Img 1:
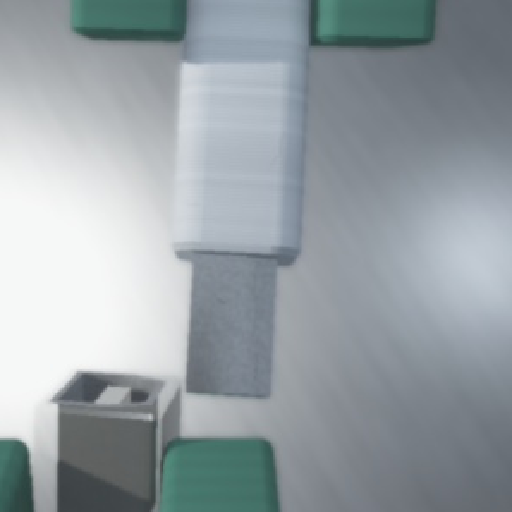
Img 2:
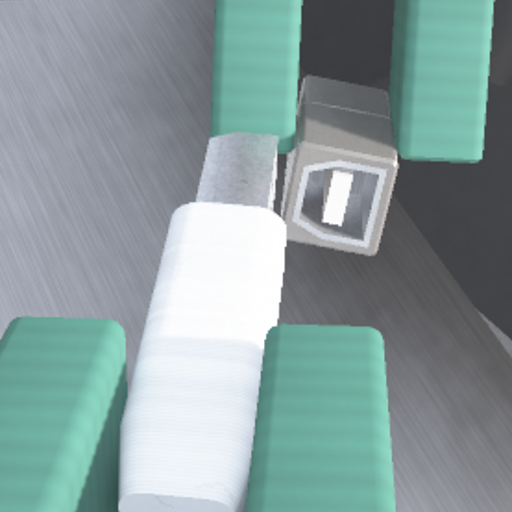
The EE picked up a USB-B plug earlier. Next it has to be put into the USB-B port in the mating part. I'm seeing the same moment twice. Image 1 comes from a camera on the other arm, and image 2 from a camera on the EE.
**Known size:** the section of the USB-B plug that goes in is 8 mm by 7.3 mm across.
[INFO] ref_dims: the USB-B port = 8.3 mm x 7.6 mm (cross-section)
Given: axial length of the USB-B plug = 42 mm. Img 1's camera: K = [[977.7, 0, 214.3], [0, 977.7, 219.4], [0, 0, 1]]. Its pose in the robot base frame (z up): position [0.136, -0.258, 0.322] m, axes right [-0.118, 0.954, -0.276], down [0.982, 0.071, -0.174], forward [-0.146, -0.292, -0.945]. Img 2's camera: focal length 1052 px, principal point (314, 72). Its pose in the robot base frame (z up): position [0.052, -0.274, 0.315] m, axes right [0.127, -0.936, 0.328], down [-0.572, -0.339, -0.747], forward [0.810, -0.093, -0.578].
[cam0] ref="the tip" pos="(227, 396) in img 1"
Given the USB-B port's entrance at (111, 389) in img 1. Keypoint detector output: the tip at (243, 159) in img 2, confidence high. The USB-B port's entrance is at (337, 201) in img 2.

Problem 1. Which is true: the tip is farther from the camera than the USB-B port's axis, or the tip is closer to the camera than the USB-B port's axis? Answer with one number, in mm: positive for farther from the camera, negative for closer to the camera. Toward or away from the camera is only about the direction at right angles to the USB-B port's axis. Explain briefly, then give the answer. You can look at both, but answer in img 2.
Img 2: tip at (243, 159), USB-B port at (337, 201)
Img 1: tip at (227, 396), USB-B port at (111, 389)
Let g be the gap along the axis, d the offset away from img 2's camera, and s the offset to the right in img 2
s ≈ -10.8 mm
In img 2 it looks -4.5 mm out along the axis: 0.43 g + 0.9 d + 0.1 s = -4.5
In img 1 it looks -0.6 mm out along the axis: 0.95 g + 0.31 d + 0.05 s = -0.6
Solving: g = 1.4 mm, d = -4.5 mm
Answer: -4.5
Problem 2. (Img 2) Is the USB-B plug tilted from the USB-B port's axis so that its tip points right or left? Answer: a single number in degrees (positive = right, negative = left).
1
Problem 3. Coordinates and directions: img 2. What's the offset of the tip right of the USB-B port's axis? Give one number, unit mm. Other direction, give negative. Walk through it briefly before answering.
Tip at (243, 159), USB-B port at (337, 201)
Gap along the axis ≈ 1.3 mm
Pushed straight in, it lands at (244, 154)
Its miss has a component of 97.5 px left
Scale that way ≈ 9.02 px/mm
Offset = 97.5 / 9.02 = 10.8 mm
Answer: -10.8
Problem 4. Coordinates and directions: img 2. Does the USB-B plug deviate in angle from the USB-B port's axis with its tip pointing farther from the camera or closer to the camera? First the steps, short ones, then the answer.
If it were straight, the USB-B plug would be seen about 24° from end-on
It's seen about 42° from end-on
Its back end leans 42 - 24 = 18° farther from the camera, so its tip points closer to the camera
Answer: Closer
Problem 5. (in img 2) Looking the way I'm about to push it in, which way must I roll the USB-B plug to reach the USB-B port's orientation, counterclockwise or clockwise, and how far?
Clockwise, 7°.
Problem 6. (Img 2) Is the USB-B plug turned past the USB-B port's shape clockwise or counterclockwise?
counterclockwise
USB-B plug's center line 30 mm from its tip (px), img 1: (245, 64)
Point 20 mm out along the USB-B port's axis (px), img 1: (114, 172)
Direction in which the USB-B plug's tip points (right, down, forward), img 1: [-0.06, 0.98, -0.17]
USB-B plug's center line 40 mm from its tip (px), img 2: (182, 497)
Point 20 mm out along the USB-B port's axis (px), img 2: (337, 294)
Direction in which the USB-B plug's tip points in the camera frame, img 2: [0.07, -0.60, 0.80]
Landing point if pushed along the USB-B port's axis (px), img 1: (227, 411)
